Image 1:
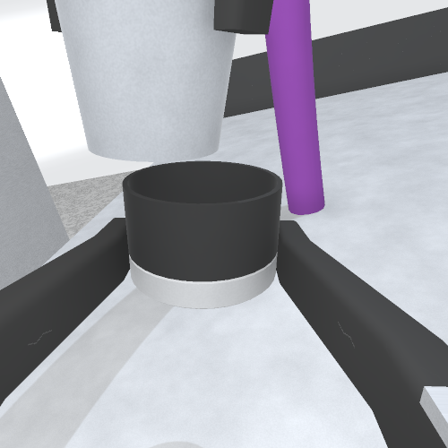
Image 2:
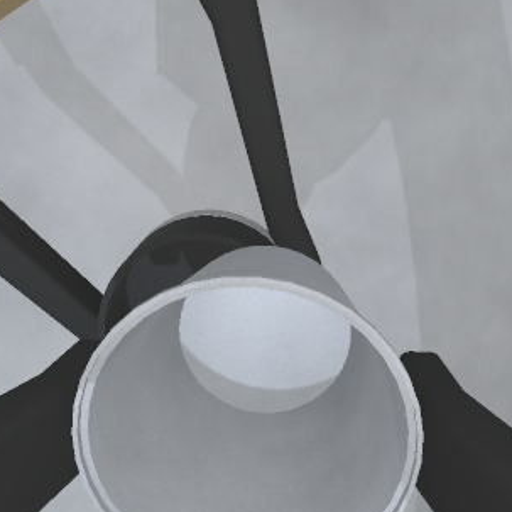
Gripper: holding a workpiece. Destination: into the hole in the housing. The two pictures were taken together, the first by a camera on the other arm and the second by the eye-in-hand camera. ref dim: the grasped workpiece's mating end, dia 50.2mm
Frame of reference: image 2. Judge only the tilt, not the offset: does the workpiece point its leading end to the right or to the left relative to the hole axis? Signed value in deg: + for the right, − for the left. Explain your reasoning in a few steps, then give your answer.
Leading end at (264, 333)
50 mm back along its center line: (252, 410)
If it were straight, that would be at (260, 410)
The difference has a component of 7.5 px to the left
At about 4.6 px/mm, that's 7.5 / 4.6 = 1.6 mm
Its back end leans asin(1.6 / 50) = 2° that way, so its leading end points to the right
So: 2

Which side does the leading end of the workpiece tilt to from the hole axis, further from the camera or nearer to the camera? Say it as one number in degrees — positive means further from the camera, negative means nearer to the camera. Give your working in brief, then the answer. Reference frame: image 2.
Leading end at (264, 333)
50 mm back along its center line: (252, 410)
If it were straight, that would be at (260, 410)
The difference has a component of 1.5 px further from the camera
At about 4.19 px/mm, that's 1.5 / 4.19 = 0.4 mm
Its back end leans asin(0.4 / 50) = 0° that way
So: 0

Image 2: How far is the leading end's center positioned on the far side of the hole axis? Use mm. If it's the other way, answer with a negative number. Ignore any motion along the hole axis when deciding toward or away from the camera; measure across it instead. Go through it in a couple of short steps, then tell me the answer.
Image 2: leading end at (264, 333), hole at (200, 335)
Image 1: leading end at (154, 145), hole at (202, 179)
Let g be the gap along the axis, d the offset away from image 2's camera, and s the offset to the right in image 2
s ≈ 18.2 mm
In image 2 it looks -5.8 mm out along the axis: 0.35 g + 0.93 d - 0.11 s = -5.8
In image 1 it looks 13.0 mm out along the axis: 0.96 g + 0.19 d + 0.19 s = 13.0
Solving: g = 11.6 mm, d = -8.5 mm
So: -8.5
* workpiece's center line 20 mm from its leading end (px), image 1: (153, 92)
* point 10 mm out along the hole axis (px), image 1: (202, 153)
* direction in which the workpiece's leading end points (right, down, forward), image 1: [-0.03, 0.91, 0.40]
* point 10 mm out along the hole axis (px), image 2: (197, 346)
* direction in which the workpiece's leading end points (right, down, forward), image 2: [0.04, -0.37, 0.93]
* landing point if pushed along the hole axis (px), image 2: (265, 321)
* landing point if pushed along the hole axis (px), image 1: (156, 174)

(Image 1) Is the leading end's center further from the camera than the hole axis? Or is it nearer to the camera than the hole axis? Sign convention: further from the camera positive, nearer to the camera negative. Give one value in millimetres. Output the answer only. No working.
8.1

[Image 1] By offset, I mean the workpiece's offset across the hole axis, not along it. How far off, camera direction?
8.1 mm too far from the camera.

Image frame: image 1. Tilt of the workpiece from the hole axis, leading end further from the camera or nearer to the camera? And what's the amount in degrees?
1 deg further
